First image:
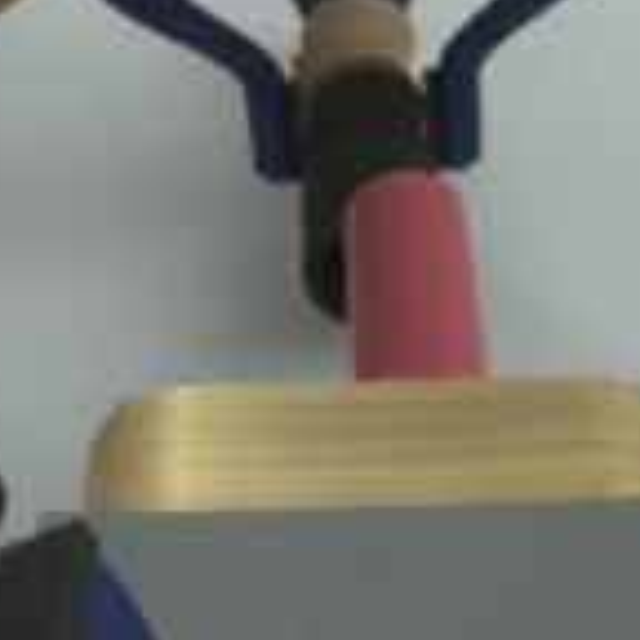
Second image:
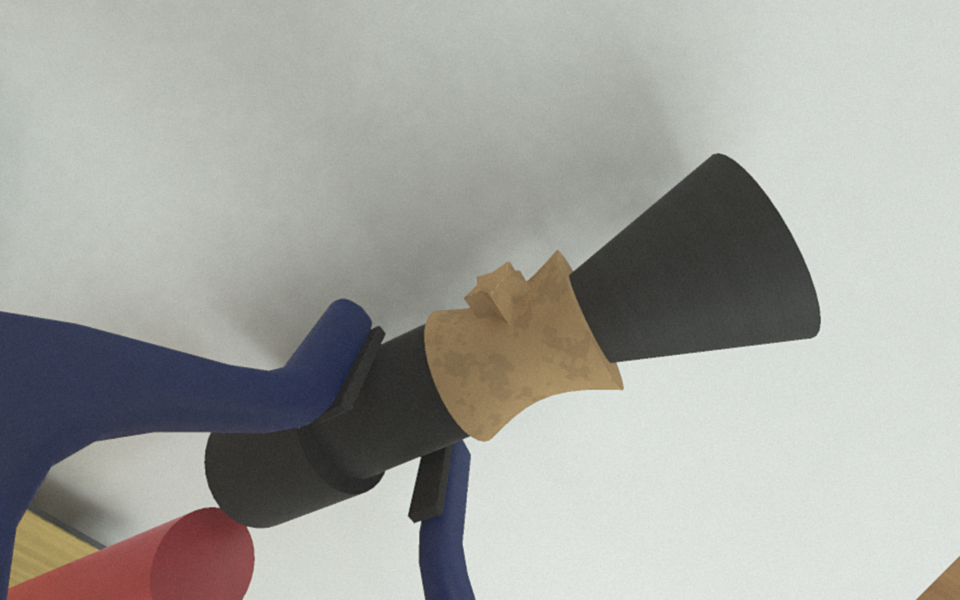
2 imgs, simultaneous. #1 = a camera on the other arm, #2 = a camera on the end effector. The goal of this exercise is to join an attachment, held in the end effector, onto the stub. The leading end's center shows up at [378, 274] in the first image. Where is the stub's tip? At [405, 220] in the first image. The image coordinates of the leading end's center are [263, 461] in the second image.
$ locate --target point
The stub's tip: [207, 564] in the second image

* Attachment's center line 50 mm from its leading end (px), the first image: [361, 80]
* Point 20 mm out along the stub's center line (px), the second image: [304, 530]
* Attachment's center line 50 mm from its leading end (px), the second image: [512, 351]
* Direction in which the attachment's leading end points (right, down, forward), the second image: [-0.86, 0.42, 0.30]
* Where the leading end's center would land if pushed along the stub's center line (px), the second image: [239, 471]
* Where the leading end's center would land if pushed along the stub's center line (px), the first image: [380, 302]

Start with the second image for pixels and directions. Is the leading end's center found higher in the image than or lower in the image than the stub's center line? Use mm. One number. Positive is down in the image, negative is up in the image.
-12.1

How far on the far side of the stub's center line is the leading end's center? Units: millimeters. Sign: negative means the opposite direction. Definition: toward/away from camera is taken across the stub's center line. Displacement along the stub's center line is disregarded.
9.0

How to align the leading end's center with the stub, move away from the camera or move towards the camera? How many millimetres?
Towards, 9.0 mm

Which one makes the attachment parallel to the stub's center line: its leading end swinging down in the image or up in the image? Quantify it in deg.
0.0 degrees

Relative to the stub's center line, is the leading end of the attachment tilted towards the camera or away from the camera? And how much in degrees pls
Away, 0.5 degrees

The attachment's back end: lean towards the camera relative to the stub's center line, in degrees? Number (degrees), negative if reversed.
0.5
